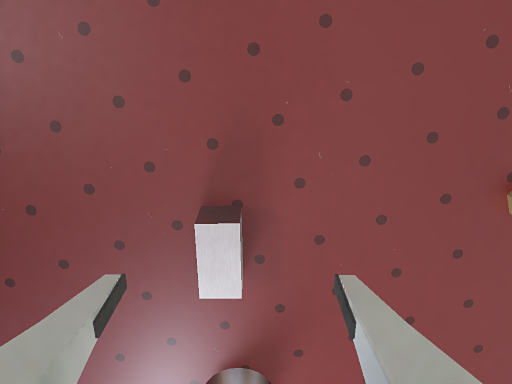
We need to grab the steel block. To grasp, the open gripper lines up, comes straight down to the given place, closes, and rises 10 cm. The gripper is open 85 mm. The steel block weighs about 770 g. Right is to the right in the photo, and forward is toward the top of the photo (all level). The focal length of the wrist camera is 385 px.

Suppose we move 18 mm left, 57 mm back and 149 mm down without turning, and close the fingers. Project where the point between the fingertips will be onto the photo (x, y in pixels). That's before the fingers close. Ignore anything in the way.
(221, 241)

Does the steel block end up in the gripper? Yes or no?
Yes
